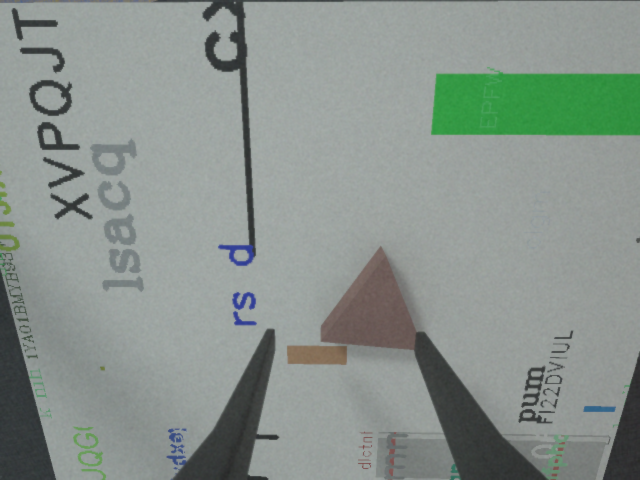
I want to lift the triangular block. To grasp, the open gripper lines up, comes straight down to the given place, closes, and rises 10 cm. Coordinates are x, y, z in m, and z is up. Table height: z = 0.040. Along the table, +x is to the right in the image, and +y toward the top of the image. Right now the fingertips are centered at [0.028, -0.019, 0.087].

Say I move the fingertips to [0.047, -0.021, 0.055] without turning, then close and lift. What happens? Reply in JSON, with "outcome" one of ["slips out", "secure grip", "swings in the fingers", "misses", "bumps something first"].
{"outcome": "slips out"}
